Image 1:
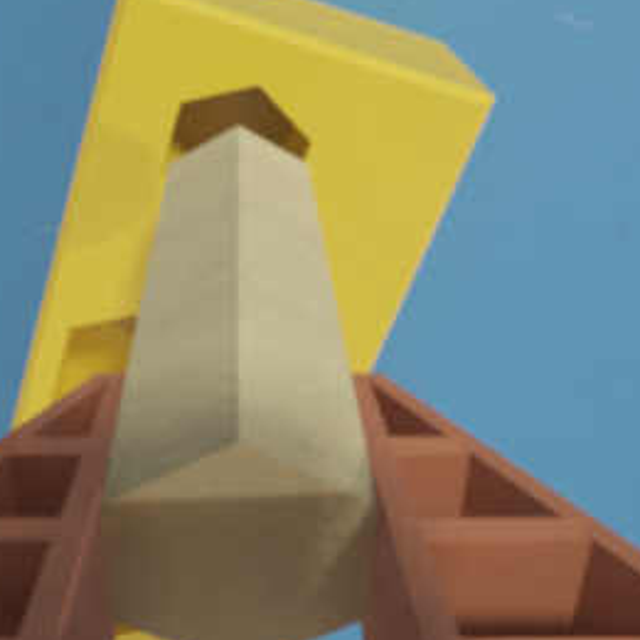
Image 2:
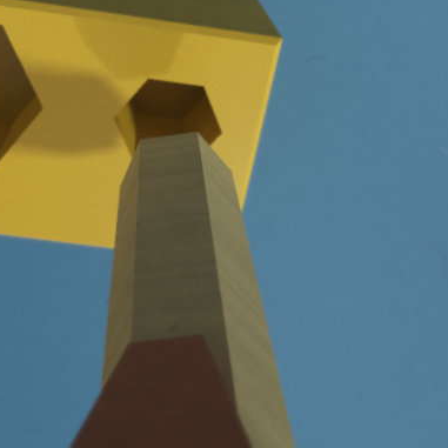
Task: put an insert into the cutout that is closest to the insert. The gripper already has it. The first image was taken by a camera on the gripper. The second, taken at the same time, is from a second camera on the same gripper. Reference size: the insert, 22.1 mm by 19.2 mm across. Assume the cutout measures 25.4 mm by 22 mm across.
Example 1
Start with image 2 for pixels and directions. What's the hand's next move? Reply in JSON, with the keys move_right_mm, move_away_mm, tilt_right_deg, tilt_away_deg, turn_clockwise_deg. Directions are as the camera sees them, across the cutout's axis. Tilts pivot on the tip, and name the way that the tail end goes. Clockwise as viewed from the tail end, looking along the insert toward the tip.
{"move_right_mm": -0.9, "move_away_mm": -0.4, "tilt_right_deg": 0, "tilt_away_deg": 0, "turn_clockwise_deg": 18}
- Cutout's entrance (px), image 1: (235, 158)
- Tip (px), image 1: (238, 200)
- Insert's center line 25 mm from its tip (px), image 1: (238, 284)
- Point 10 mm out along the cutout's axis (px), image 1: (235, 180)
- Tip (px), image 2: (175, 178)
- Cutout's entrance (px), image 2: (168, 125)
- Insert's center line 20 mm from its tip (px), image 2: (180, 252)
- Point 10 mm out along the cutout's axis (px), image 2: (169, 149)
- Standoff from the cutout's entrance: 20.2 mm
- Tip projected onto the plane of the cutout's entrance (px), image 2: (172, 126)
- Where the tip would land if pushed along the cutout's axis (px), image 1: (237, 153)
